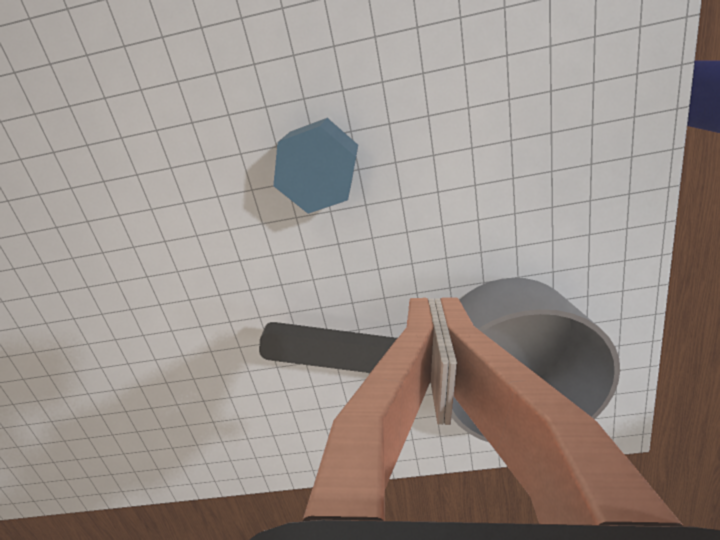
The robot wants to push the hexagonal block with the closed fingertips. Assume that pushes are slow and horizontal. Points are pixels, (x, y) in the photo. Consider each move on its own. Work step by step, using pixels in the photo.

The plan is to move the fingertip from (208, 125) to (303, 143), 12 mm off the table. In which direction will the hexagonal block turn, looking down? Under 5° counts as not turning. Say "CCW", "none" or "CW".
Center of mass: (317, 164)
Looking along the push, its line passes 9 mm left of the center of mass.
Pushing on the left turns it clockwise.
Answer: CW

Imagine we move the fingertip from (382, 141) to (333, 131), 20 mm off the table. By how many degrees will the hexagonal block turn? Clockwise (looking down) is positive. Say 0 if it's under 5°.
Center of mass: (317, 164)
Looking along the push, its line passes 21 mm right of the center of mass.
Pushing on the right turns it counterclockwise.
Answer: -32

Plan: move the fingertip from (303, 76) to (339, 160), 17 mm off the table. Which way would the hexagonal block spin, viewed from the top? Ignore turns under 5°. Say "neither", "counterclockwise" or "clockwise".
Center of mass: (317, 164)
Looking along the push, its line passes 13 mm left of the center of mass.
Pushing on the left turns it clockwise.
Answer: clockwise

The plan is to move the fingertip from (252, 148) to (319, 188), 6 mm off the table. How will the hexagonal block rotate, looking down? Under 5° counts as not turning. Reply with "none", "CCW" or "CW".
Center of mass: (317, 164)
Looking along the push, its line passes 17 mm right of the center of mass.
Pushing on the right turns it counterclockwise.
Answer: CCW

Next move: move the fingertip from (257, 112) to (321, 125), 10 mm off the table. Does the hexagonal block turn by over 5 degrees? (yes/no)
Center of mass: (317, 164)
Looking along the push, its line passes 22 mm left of the center of mass.
Pushing on the left turns it clockwise.
Answer: yes

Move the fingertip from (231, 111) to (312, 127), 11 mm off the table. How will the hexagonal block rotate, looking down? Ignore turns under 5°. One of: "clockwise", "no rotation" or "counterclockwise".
Center of mass: (317, 164)
Looking along the push, its line passes 20 mm left of the center of mass.
Pushing on the left turns it clockwise.
Answer: clockwise

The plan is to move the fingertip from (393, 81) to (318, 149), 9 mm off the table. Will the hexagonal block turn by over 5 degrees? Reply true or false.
Center of mass: (317, 164)
Looking along the push, its line passes 6 mm right of the center of mass.
Pushing on the right turns it counterclockwise.
Answer: true
